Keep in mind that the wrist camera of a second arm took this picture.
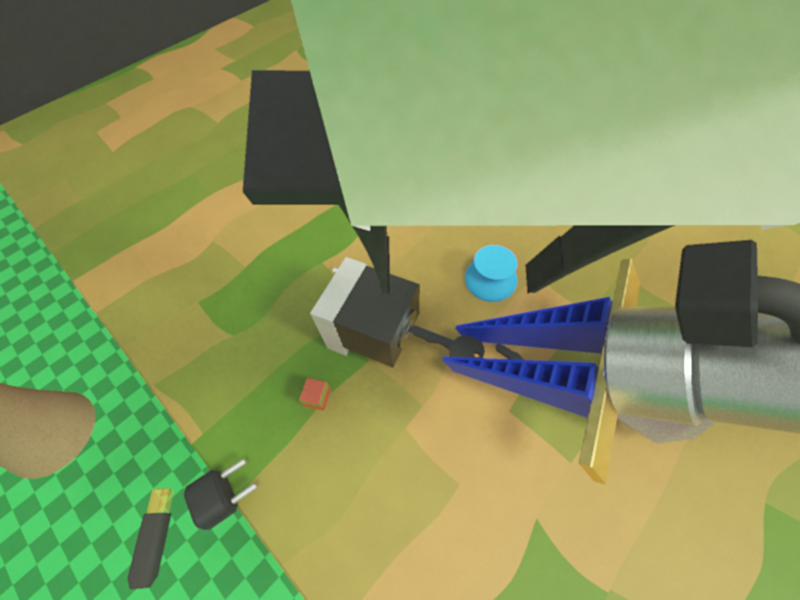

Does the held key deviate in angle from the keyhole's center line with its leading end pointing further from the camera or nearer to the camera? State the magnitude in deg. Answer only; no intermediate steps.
0 degrees
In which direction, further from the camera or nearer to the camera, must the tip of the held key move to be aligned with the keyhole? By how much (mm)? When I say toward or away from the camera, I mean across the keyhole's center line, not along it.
Unclear from this view: somewhere between 5.0 mm nearer and 12.0 mm further. I'd look again from closer, or from another side.
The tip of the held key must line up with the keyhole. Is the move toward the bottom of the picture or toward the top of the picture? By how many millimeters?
0.0 mm
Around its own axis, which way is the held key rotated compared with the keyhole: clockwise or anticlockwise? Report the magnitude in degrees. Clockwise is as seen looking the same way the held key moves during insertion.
Unclear from this view: somewhere between 17 degrees clockwise and 23 degrees anticlockwise. I'd look again from closer, or from another side.
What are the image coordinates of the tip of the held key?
(409, 329)
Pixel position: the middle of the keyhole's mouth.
(408, 329)
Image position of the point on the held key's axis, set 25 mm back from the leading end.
(440, 341)
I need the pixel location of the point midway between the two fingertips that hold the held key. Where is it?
(454, 348)
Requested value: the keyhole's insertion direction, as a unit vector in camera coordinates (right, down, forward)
[-0.91, -0.33, 0.24]
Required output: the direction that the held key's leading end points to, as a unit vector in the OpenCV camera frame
[-0.91, -0.34, 0.24]
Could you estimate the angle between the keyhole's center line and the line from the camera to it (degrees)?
79
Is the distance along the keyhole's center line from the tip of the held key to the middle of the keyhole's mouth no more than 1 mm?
Yes
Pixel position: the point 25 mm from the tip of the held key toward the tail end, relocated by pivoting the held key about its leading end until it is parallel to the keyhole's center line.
(440, 341)
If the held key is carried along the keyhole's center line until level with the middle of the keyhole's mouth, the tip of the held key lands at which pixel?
(408, 329)
